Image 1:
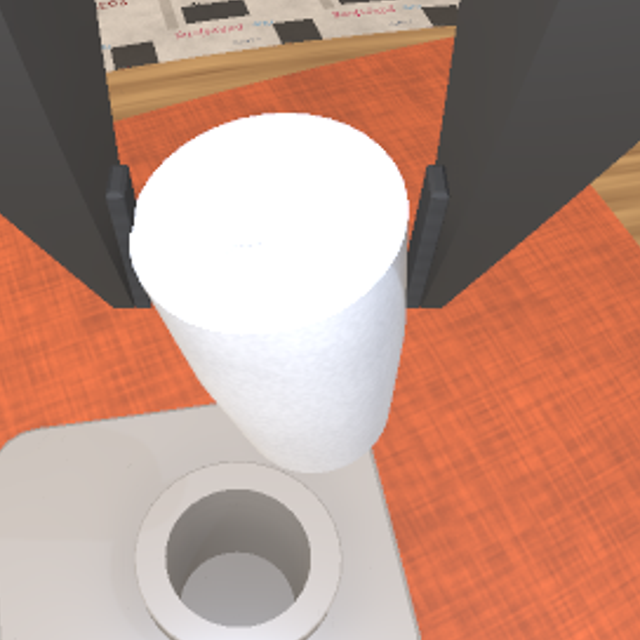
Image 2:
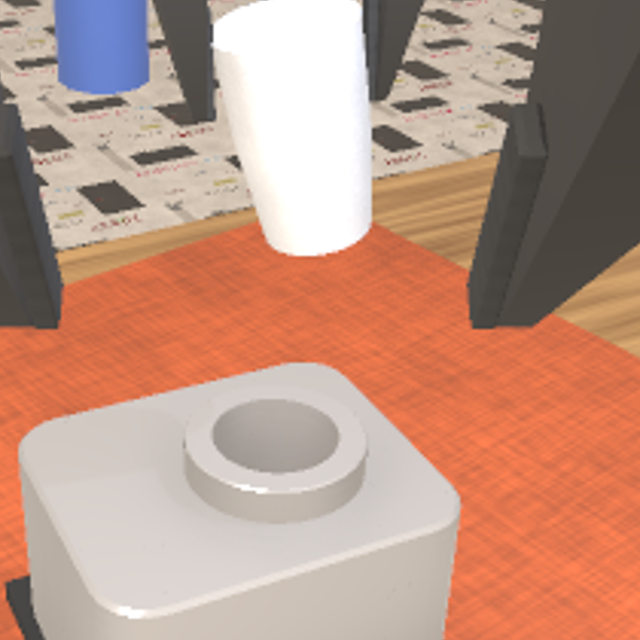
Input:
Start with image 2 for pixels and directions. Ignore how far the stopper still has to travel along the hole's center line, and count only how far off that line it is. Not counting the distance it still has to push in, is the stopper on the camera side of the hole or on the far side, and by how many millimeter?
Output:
On the far side, 14.5 mm.
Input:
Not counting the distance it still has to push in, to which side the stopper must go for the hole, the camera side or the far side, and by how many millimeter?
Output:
To the camera side, 14.5 mm.
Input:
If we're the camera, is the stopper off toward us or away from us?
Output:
away from us
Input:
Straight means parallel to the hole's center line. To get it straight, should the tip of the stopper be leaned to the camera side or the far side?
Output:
Lean it 4° to the camera side.
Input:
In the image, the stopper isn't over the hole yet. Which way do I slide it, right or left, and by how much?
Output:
Left, 7.3 mm
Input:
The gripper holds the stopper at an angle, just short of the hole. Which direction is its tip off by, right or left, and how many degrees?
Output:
Right, 11 degrees
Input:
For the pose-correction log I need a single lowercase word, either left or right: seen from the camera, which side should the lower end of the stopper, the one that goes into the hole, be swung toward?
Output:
left
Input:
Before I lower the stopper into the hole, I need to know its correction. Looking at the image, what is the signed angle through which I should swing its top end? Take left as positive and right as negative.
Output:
-11°
